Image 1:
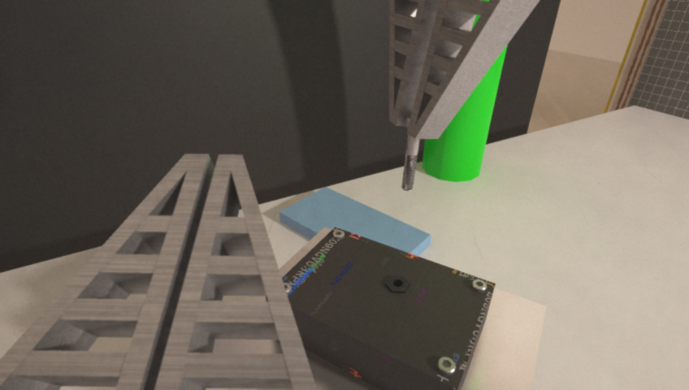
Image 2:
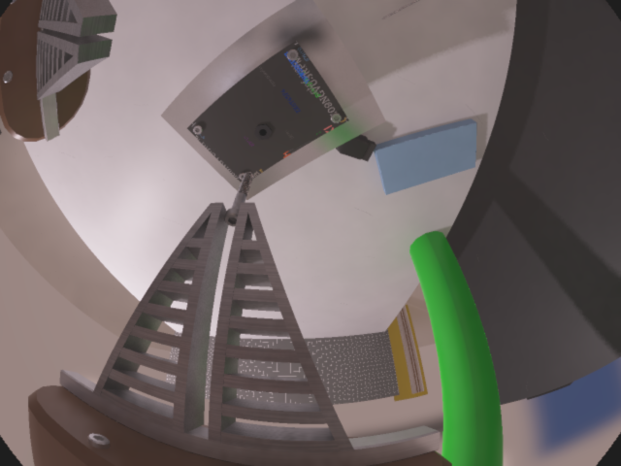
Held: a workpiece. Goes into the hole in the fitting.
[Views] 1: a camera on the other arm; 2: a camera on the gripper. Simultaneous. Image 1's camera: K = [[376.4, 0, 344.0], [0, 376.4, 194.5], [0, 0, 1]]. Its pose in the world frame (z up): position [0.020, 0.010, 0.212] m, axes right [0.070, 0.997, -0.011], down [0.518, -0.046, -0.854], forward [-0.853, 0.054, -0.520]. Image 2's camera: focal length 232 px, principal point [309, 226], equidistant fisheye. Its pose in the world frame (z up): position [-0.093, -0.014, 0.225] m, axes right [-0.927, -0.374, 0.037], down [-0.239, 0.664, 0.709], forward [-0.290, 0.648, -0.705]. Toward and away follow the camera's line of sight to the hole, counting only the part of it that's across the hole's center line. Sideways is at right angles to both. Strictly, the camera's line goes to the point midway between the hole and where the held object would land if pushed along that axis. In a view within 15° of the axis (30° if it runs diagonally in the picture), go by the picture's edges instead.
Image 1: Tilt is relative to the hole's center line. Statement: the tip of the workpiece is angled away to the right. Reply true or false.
false
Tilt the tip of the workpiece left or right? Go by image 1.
Right
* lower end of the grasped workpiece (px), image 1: [407, 188]
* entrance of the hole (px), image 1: [397, 283]
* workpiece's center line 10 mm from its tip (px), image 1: [410, 163]
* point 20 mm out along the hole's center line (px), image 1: [400, 244]
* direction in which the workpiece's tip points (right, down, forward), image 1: [-0.02, 0.84, 0.55]
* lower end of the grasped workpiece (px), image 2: [248, 175]
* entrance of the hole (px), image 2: [262, 132]
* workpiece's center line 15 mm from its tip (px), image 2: [240, 199]
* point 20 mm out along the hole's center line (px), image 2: [257, 147]
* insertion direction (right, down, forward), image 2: [-0.04, -0.71, 0.70]
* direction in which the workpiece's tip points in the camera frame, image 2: [0.01, -0.72, 0.70]
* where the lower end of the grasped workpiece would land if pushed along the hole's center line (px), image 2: [263, 133]
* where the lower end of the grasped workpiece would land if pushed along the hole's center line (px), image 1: [398, 282]
